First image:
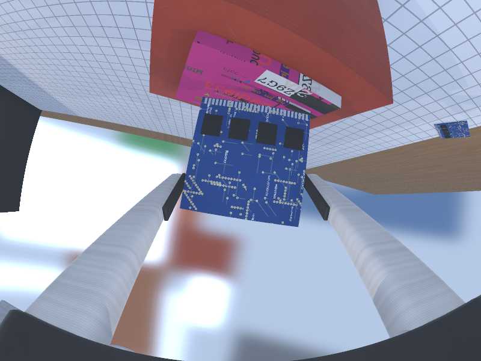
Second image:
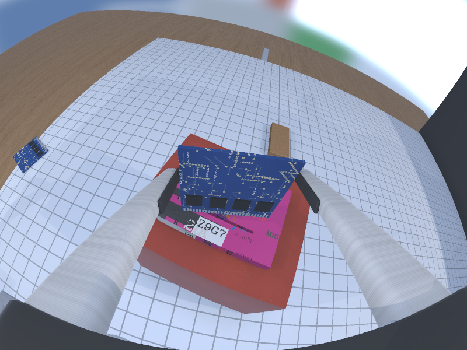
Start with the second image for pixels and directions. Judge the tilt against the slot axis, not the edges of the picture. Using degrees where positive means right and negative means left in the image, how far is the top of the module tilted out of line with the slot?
-2°
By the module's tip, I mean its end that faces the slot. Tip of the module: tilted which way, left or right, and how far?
2° to the right
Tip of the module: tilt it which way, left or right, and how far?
2° to the left
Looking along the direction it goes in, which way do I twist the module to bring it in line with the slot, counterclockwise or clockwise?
Twist it 21° clockwise.
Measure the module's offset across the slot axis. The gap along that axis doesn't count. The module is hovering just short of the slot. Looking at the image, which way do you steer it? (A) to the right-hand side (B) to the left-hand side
B
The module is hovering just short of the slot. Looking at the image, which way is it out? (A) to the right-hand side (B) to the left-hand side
A
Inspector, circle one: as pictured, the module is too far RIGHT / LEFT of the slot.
Right
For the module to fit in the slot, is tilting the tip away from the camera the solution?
No
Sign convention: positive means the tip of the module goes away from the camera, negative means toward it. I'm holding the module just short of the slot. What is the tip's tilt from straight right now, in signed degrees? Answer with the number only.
2
